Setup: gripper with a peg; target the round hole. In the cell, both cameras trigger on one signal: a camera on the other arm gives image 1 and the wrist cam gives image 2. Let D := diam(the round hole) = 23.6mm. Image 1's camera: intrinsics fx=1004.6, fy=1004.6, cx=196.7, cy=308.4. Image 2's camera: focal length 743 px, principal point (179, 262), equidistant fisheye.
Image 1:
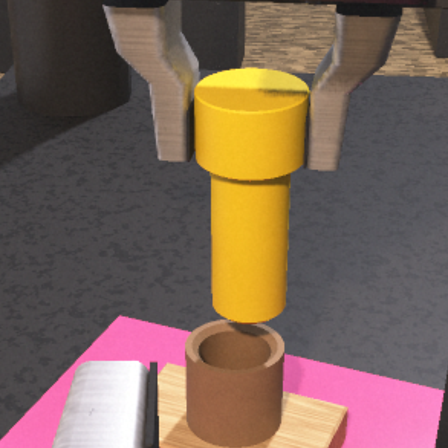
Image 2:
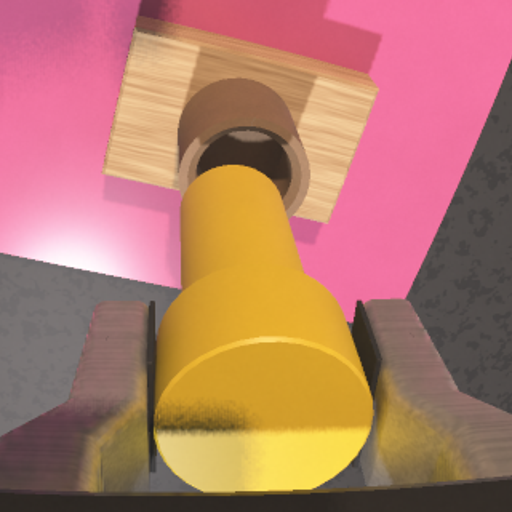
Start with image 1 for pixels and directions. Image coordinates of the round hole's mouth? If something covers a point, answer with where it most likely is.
(234, 345)

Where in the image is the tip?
(248, 306)

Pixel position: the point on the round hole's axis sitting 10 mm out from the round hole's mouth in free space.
(235, 318)

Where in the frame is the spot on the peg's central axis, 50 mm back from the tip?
(250, 161)

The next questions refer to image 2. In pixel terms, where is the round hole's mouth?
(244, 179)

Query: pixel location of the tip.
(231, 209)

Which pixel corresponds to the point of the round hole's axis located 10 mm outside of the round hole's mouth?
(248, 198)

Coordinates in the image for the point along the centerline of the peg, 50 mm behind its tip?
(251, 339)

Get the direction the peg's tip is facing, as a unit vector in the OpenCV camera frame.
[-0.01, -0.49, 0.87]

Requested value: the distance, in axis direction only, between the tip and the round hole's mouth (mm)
14.7 mm

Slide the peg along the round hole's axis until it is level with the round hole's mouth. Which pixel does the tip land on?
(226, 180)

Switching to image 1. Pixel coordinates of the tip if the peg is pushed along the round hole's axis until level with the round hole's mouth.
(248, 345)

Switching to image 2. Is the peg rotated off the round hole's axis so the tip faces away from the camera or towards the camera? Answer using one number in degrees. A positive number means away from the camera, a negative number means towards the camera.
+3
